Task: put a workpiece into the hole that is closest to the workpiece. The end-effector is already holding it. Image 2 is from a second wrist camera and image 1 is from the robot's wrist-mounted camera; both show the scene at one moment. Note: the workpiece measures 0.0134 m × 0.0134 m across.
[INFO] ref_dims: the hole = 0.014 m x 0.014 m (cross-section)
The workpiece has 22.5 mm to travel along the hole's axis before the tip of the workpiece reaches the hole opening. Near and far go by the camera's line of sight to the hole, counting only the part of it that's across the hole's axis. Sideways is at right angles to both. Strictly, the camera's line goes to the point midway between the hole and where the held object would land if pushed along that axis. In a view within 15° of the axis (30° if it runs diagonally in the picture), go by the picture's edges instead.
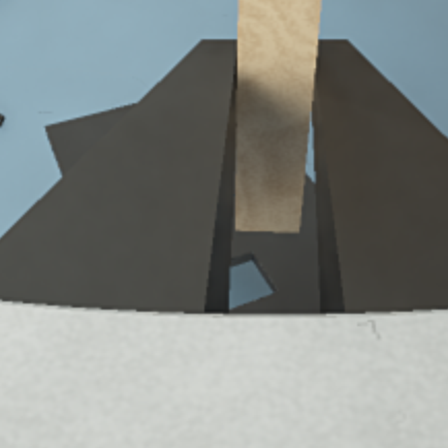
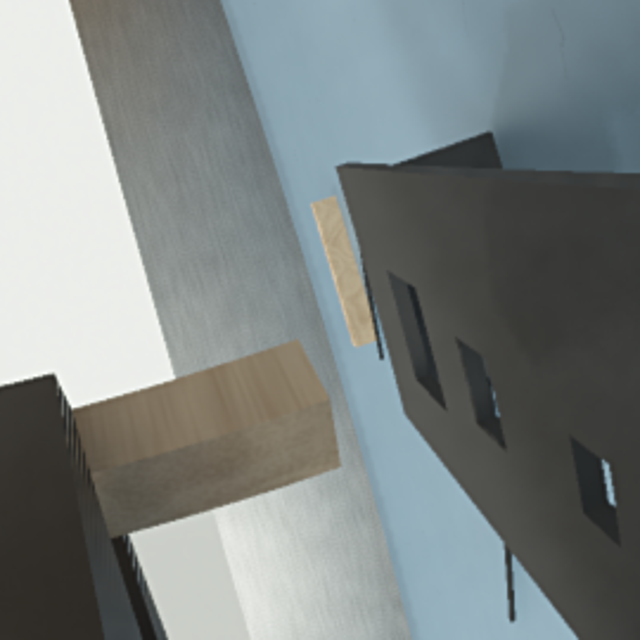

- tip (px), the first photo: (267, 207)
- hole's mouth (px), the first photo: (237, 280)
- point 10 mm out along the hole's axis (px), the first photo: (236, 252)
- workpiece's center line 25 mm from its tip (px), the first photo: (272, 124)
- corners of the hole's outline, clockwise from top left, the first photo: (198, 269), (251, 251), (277, 290), (222, 310)
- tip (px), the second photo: (319, 402)
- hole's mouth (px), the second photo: (480, 393)
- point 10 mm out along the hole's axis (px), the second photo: (415, 416)
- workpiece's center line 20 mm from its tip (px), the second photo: (179, 448)
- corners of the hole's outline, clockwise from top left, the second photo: (456, 338), (485, 359), (506, 451), (476, 422)
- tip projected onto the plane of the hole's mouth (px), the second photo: (473, 349)
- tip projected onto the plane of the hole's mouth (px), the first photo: (268, 275)

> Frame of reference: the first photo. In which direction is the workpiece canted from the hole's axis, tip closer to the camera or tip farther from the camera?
farther

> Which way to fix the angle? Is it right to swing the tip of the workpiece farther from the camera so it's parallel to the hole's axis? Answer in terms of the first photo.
no

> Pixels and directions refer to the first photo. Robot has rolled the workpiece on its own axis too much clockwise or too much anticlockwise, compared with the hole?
clockwise

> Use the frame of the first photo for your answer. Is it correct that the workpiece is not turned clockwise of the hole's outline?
No

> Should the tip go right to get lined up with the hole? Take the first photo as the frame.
no

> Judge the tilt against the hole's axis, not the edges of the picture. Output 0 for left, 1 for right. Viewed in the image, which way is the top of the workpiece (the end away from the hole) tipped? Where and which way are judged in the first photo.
1

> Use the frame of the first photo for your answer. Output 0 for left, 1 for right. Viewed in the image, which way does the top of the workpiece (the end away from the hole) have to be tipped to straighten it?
0

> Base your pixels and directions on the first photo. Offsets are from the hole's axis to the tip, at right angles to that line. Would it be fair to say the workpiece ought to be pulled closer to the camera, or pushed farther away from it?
pulled

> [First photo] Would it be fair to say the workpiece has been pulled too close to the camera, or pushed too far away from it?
pushed
